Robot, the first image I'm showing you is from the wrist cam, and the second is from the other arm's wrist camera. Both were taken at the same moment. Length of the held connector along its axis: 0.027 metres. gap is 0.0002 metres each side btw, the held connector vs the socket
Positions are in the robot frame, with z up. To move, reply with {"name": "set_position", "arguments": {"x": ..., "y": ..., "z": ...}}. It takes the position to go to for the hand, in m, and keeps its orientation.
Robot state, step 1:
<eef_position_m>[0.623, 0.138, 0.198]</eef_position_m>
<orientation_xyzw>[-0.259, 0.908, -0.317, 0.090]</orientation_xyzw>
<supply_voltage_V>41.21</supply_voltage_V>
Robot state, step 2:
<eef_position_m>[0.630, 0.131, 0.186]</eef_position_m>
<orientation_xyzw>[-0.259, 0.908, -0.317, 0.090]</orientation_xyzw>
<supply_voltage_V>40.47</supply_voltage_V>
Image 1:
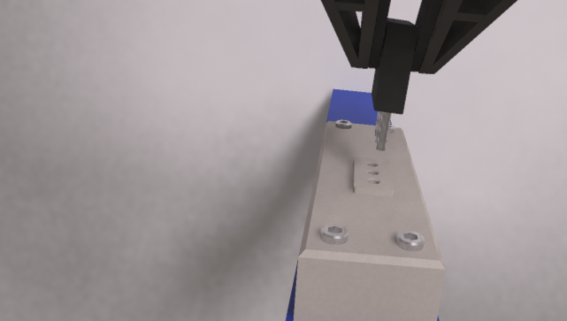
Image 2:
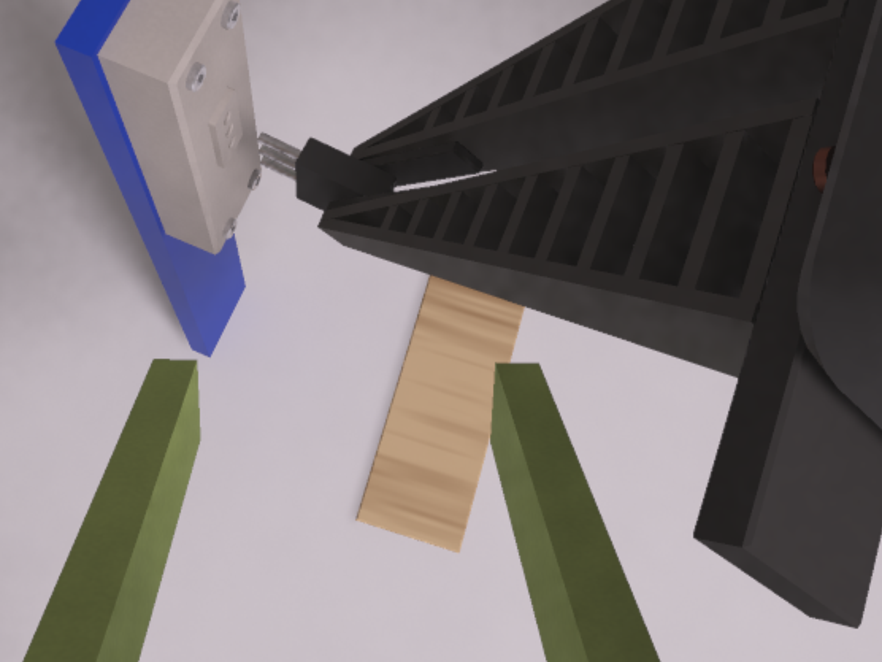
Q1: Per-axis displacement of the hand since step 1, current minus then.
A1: [0.007, -0.007, -0.012]

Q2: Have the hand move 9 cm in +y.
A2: {"name": "set_position", "arguments": {"x": 0.630, "y": 0.221, "z": 0.186}}
